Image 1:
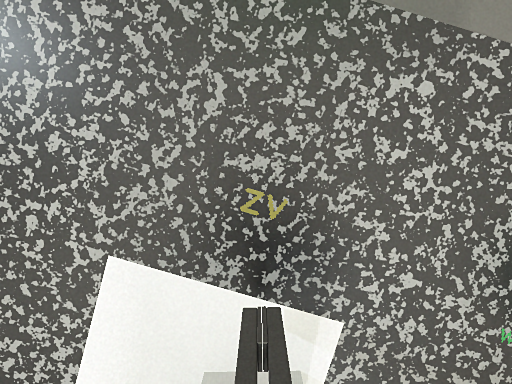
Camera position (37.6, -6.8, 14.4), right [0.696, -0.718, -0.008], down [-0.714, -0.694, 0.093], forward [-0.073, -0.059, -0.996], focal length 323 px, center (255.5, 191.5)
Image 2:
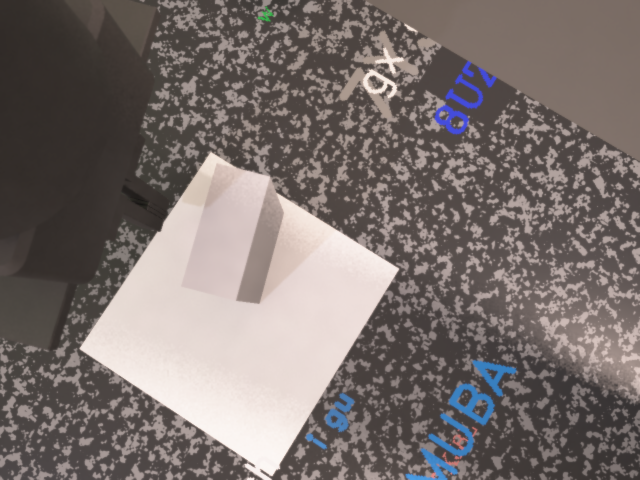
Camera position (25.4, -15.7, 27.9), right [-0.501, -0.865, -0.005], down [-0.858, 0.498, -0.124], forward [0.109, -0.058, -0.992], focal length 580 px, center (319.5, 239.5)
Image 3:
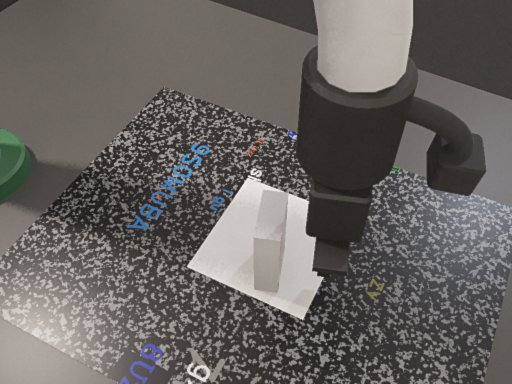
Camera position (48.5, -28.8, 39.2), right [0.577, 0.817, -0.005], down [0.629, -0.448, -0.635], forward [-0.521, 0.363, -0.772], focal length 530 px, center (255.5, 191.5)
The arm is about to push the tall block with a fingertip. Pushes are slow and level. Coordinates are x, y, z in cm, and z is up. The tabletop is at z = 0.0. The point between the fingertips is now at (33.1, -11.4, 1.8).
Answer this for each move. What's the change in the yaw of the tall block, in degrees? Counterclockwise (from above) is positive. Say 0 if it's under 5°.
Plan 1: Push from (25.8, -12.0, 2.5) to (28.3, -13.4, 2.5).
0
